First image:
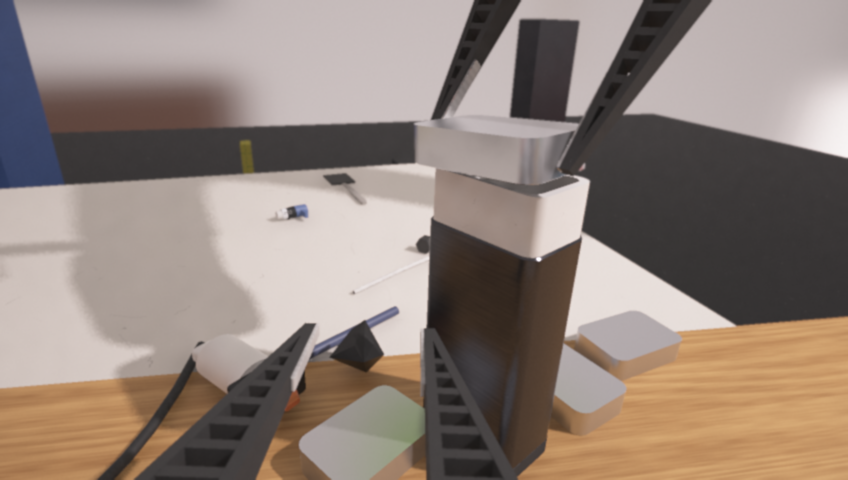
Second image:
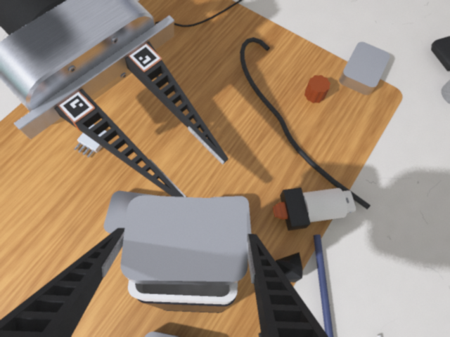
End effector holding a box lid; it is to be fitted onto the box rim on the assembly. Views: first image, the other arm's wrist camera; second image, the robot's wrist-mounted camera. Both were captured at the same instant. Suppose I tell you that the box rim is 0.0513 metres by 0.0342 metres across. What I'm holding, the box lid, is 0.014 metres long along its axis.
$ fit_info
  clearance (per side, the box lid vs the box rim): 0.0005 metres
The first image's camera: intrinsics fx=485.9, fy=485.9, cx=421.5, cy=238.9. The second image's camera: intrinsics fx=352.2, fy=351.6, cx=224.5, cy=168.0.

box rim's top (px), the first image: [509, 172]
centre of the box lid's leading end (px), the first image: [496, 164]
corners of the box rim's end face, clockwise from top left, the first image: [429, 165], [486, 153], [594, 180], [540, 199]
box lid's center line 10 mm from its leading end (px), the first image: [497, 137]
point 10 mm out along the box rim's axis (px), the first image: [512, 146]
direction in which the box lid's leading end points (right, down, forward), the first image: [0.02, 0.93, 0.36]
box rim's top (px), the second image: [185, 262]
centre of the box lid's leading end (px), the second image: [186, 243]
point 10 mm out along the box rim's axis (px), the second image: [183, 258]
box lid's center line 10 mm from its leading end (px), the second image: [186, 239]
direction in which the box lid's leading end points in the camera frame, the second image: [-0.11, 0.40, 0.91]
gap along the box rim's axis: 4.4 mm
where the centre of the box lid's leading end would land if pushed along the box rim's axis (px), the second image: [186, 245]
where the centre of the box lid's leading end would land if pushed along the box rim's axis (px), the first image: [495, 176]
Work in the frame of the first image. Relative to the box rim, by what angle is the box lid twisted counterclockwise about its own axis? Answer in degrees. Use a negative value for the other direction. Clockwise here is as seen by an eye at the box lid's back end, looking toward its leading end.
2.0
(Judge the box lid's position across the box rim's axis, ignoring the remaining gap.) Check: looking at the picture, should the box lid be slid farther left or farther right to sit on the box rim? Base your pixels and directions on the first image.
Farther right
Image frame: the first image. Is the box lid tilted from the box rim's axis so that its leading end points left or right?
right
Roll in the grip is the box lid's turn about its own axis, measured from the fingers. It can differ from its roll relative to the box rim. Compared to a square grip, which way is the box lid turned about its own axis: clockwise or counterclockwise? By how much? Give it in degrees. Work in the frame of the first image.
counterclockwise, 2.0°
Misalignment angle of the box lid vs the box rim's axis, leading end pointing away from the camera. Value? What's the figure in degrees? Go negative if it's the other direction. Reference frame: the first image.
-2.3
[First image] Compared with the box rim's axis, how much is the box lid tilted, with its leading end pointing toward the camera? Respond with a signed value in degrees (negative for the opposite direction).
2.3
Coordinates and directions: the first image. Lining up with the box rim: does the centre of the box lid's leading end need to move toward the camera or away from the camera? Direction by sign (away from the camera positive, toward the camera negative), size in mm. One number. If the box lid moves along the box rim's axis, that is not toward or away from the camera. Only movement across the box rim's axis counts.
6.4
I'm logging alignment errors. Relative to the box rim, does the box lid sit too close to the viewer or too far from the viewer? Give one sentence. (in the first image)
It sits too close to the viewer.
